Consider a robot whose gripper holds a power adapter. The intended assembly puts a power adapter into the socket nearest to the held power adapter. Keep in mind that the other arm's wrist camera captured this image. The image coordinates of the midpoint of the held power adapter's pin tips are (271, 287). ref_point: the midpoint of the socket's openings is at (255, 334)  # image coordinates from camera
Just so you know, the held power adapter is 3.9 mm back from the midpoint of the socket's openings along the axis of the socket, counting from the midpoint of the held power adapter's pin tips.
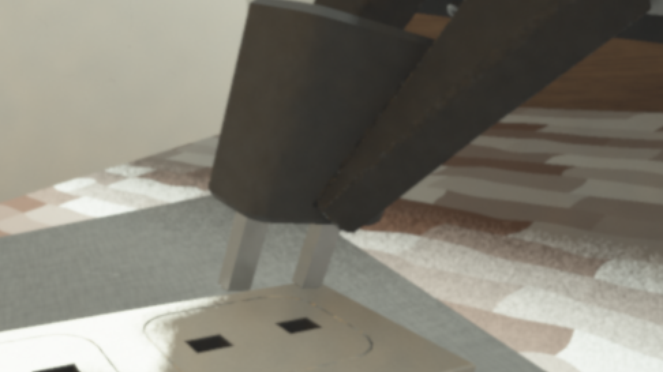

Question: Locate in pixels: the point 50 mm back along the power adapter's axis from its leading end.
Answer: (341, 53)
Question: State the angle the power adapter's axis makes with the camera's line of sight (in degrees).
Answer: 70 degrees
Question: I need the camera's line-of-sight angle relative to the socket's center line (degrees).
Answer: 65 degrees
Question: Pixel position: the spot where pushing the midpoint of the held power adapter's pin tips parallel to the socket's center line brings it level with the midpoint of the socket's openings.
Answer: (269, 302)
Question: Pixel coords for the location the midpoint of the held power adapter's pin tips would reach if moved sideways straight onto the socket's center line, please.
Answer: (256, 317)
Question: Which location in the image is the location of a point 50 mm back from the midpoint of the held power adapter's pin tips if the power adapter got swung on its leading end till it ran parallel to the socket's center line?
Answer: (292, 47)
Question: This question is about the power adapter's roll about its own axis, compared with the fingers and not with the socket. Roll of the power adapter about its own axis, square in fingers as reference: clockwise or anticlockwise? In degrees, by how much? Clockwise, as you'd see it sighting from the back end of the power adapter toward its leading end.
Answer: anticlockwise, 5 degrees
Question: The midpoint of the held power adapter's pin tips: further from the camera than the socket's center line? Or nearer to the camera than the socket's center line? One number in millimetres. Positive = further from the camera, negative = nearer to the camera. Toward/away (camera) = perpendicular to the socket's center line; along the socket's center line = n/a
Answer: 18
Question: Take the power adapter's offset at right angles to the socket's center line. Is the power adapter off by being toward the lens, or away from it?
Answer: Away from the lens, 18 mm.
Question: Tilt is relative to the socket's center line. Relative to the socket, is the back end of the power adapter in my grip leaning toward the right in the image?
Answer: Yes
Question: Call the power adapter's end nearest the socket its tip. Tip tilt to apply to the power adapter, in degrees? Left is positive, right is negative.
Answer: -11°
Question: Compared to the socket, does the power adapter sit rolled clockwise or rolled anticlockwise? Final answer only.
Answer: anticlockwise
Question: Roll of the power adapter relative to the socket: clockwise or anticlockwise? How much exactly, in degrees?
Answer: anticlockwise, 5 degrees
